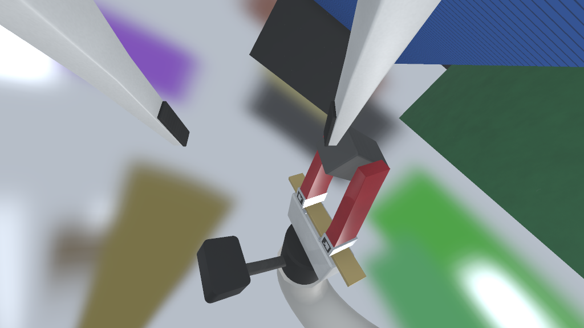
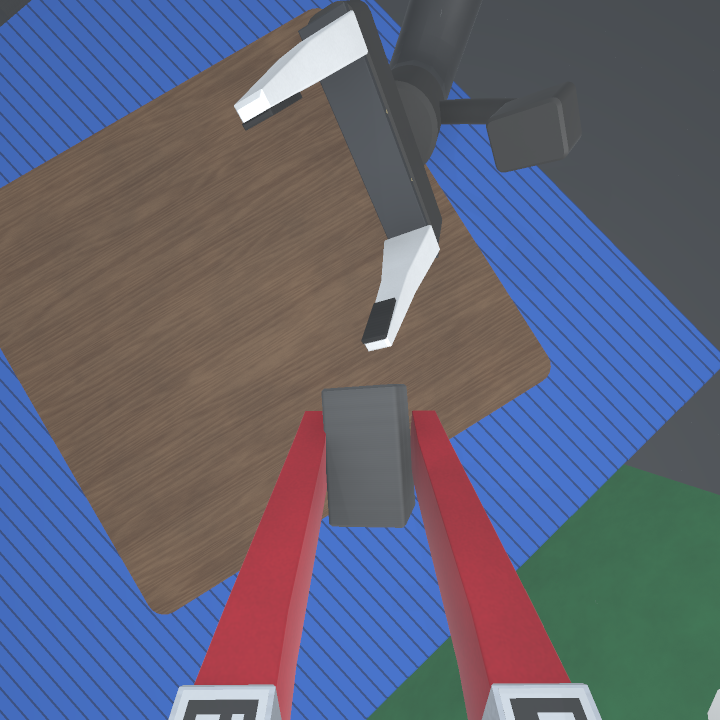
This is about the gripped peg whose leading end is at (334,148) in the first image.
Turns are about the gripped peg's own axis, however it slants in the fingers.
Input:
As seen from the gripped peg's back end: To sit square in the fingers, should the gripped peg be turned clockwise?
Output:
yes

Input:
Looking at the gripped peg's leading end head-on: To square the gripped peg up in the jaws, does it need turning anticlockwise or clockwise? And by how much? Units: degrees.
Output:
anticlockwise, 15.1°

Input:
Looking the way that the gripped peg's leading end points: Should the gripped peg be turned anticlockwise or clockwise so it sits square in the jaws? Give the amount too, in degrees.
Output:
clockwise, 15.1°
